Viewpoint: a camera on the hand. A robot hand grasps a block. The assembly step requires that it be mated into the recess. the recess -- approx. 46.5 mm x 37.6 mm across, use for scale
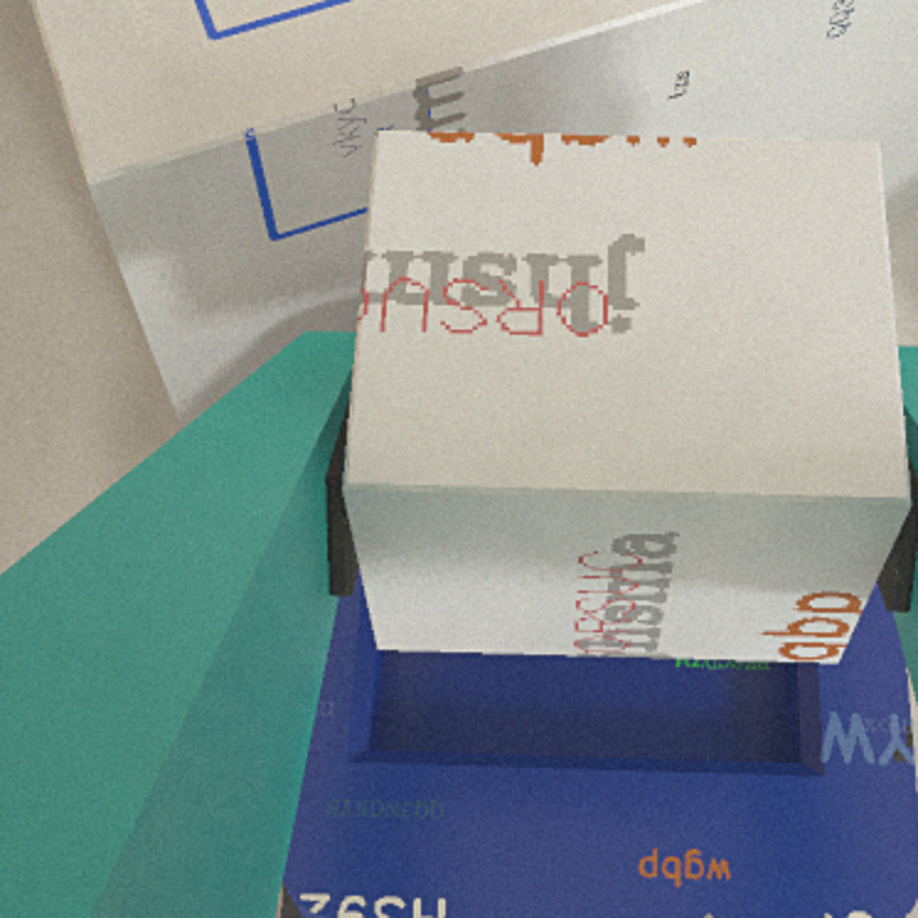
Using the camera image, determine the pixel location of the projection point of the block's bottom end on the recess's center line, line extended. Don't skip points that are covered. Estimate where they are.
(595, 486)
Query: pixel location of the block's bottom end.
(608, 493)
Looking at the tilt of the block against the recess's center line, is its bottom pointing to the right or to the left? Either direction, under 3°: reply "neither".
neither
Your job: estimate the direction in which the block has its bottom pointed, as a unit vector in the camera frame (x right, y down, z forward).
[0.01, 0.49, 0.87]
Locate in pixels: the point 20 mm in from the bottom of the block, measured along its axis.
(617, 395)
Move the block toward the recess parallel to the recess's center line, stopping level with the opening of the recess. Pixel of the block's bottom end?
(598, 592)
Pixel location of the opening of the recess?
(587, 586)
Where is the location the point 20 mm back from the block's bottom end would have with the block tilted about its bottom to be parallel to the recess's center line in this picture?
(617, 395)
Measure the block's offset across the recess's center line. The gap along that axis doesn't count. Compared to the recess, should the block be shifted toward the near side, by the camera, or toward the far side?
Toward the far side, 0.7 mm.
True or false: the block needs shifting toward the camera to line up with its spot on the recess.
False
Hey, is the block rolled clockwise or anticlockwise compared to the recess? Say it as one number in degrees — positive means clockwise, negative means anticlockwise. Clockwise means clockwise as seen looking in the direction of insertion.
0
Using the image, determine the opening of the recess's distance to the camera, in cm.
19.0 cm
